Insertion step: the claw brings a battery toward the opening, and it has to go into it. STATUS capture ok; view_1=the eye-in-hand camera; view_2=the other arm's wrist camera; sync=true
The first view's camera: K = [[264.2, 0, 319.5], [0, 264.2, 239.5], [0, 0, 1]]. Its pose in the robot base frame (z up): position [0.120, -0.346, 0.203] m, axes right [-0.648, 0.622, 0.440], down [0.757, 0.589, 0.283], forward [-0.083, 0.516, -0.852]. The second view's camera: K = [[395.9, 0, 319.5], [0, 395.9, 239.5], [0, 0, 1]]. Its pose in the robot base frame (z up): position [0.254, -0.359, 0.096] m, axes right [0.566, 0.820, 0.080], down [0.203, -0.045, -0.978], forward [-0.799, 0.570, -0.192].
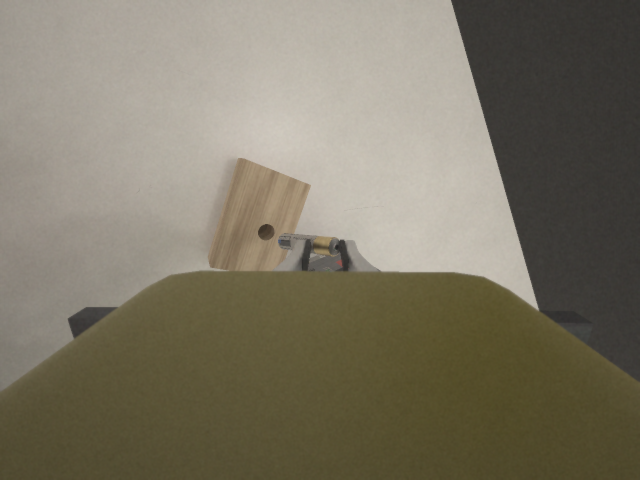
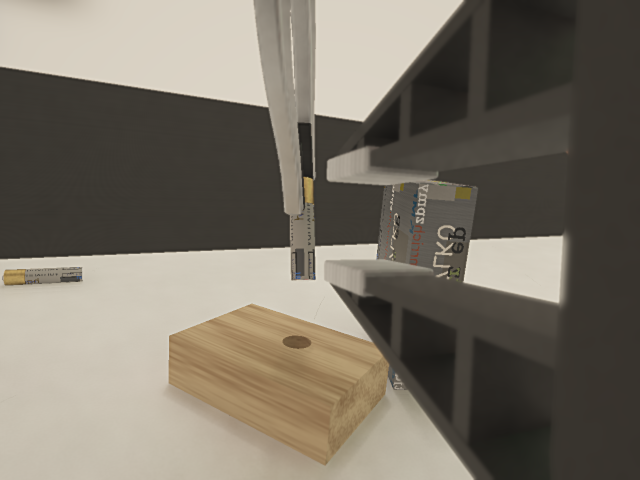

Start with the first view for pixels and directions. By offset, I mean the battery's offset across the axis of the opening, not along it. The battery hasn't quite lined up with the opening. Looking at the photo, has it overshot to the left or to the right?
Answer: It has overshot to the right.
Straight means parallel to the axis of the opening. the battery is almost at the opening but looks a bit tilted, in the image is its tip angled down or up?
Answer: its tip is angled down.
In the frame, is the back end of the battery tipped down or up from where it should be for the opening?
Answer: up
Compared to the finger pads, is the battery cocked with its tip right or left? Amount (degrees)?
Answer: 46° left
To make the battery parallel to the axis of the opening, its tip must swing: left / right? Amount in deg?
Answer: 20° right
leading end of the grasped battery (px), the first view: (284, 241)
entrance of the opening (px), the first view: (266, 232)
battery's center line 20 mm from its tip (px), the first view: (304, 243)
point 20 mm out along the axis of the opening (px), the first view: (274, 240)
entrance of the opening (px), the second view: (296, 341)
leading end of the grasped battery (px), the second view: (303, 280)
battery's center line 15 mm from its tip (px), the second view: (302, 245)
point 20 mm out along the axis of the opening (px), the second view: (300, 296)
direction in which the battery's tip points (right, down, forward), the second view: [0.03, 0.99, -0.17]
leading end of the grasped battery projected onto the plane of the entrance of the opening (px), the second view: (299, 336)
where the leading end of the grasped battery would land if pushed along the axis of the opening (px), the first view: (273, 231)
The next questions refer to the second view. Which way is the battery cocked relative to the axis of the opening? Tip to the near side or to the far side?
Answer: near side
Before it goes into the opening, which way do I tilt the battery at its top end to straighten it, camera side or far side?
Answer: Camera side
